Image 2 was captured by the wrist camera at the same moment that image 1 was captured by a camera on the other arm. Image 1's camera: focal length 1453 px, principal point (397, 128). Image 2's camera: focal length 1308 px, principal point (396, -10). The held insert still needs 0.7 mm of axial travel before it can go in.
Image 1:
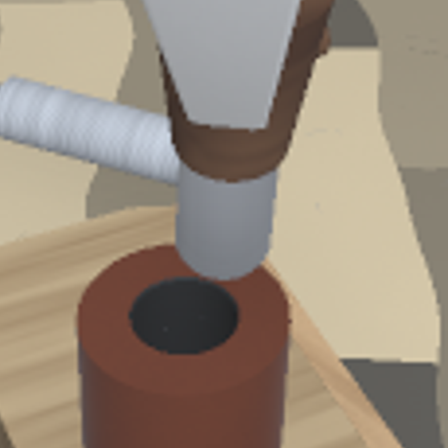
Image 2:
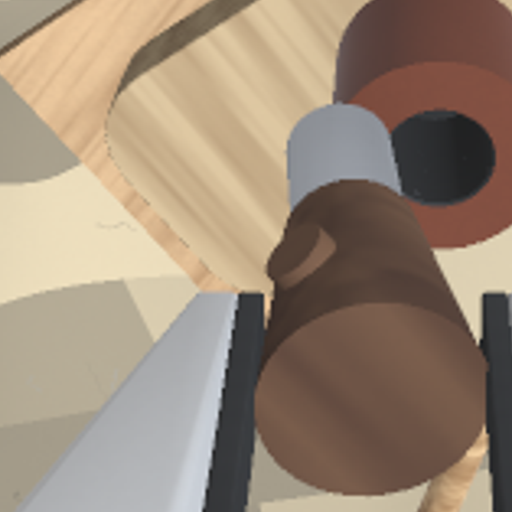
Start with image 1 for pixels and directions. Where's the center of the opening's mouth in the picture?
(184, 314)

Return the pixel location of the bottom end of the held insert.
(222, 247)

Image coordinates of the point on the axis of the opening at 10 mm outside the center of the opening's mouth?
(185, 242)

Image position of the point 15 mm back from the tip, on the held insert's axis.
(230, 150)

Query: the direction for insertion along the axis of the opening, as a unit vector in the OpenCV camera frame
[-0.10, 0.79, 0.61]

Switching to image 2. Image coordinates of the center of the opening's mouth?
(438, 159)

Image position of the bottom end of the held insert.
(337, 143)

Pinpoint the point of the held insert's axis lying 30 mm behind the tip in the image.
(364, 335)

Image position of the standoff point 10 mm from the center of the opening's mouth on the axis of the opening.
(442, 218)

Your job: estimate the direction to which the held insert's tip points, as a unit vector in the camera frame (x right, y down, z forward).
[-0.11, -0.38, 0.92]

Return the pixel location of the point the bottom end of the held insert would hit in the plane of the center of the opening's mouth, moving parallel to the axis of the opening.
(338, 140)

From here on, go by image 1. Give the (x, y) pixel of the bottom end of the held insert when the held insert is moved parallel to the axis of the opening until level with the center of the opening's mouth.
(222, 252)

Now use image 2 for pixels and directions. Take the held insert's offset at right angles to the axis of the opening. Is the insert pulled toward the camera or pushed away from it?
pulled

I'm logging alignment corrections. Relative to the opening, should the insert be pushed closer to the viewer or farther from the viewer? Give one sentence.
It should be pushed farther from the viewer.

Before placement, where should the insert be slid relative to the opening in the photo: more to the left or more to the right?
It should be slid more to the right.

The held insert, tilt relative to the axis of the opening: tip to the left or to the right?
left

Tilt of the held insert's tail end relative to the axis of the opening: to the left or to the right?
right

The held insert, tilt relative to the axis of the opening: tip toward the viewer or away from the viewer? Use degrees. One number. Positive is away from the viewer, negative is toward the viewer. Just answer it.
3

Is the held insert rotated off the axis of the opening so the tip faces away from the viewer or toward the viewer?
away

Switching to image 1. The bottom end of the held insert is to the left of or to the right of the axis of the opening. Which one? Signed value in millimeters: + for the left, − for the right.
-4

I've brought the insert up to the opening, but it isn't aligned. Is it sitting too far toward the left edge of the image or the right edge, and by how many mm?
The right edge, 4 mm

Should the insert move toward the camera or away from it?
toward
